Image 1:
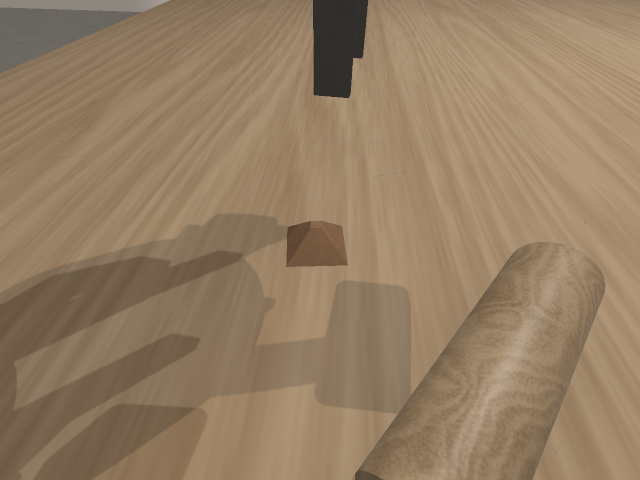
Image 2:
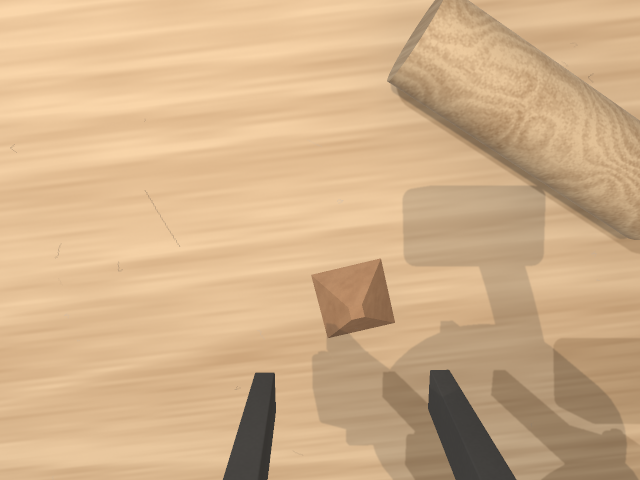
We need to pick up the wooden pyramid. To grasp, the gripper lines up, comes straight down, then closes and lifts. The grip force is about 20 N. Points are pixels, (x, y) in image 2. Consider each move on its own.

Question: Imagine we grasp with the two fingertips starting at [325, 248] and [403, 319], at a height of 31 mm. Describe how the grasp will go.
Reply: The fingers miss it, and close on air.

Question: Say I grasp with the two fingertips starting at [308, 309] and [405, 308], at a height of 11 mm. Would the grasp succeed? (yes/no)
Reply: no
